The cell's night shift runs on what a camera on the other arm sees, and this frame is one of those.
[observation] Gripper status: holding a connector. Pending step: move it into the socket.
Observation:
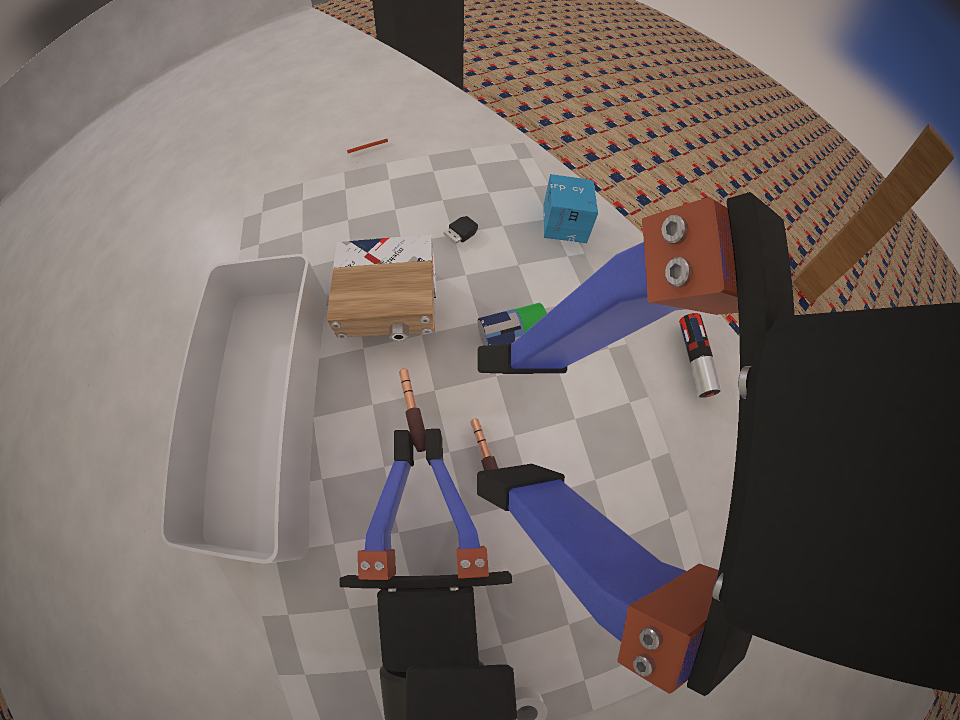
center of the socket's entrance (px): (398, 337)
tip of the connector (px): (403, 370)
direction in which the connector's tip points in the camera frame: [-0.27, -0.85, 0.45]

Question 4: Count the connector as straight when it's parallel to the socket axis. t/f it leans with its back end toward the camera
true

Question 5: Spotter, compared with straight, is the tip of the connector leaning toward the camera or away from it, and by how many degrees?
Away from the camera, 4.9°

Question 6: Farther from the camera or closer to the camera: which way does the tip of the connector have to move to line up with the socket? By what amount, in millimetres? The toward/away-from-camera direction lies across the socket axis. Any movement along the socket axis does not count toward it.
0 mm
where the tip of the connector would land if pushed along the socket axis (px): (403, 337)
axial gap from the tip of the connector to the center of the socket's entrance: 25 mm
